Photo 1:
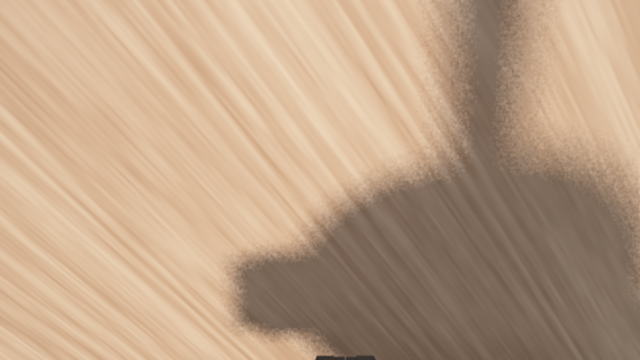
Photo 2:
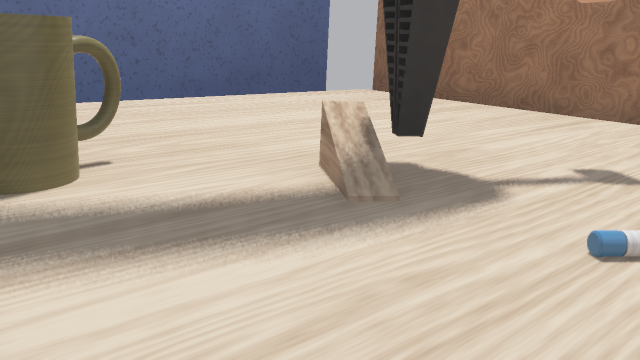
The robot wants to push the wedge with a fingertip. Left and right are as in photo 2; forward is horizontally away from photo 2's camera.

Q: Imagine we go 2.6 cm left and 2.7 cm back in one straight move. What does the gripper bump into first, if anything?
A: The wedge
